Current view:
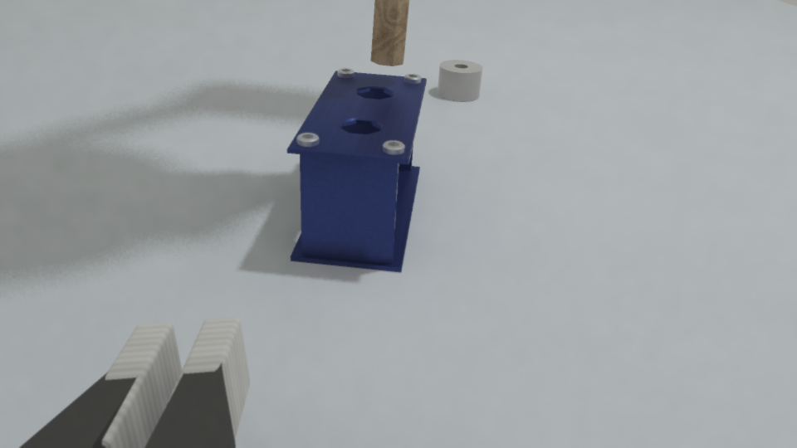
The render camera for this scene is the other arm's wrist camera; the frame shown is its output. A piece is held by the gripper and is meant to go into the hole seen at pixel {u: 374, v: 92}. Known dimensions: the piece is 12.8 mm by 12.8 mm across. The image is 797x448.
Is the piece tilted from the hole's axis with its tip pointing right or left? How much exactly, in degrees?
1.9° left
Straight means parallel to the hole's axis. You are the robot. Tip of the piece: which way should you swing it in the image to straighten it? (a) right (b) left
a
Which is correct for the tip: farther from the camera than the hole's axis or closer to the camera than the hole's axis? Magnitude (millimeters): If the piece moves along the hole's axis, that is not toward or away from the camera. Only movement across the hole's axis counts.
13 mm farther
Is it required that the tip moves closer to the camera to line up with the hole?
Yes
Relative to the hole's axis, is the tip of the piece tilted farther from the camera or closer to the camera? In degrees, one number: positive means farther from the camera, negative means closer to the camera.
0.1
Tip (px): [387, 61]
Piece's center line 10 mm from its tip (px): [389, 35]
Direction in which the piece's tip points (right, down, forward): [-0.09, 0.86, 0.50]
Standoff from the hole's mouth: 9 mm
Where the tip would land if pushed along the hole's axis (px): [386, 82]
